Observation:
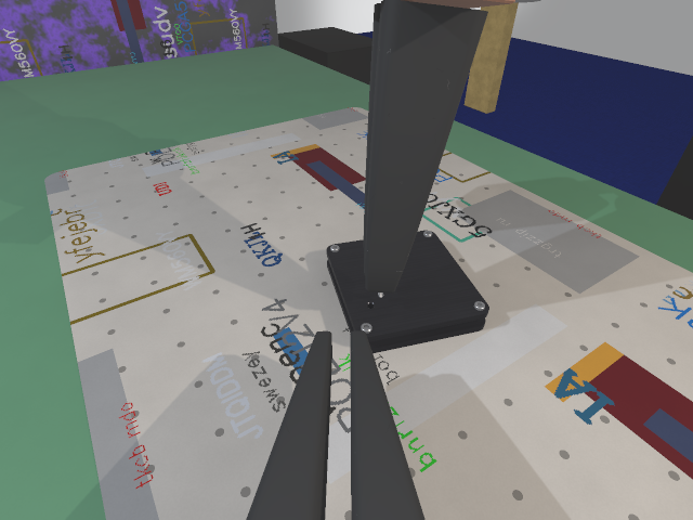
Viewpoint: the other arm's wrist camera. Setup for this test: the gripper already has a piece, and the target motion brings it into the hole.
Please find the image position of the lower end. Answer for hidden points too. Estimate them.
(381, 295)
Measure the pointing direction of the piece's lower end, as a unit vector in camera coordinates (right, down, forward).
[0.14, 0.62, 0.77]
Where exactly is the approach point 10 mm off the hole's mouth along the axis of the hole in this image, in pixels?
(371, 291)
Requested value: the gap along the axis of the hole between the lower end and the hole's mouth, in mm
5
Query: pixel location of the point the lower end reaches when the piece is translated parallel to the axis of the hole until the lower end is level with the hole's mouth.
(380, 302)
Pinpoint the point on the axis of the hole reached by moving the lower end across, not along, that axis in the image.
(371, 298)
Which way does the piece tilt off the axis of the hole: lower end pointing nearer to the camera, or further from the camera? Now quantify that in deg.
Can't tell exactly from this view: probably between 4° nearer and 59° further. I'd look again from closer, or from another side.
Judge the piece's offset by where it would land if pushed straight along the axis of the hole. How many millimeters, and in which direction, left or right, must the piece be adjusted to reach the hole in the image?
5 mm, left
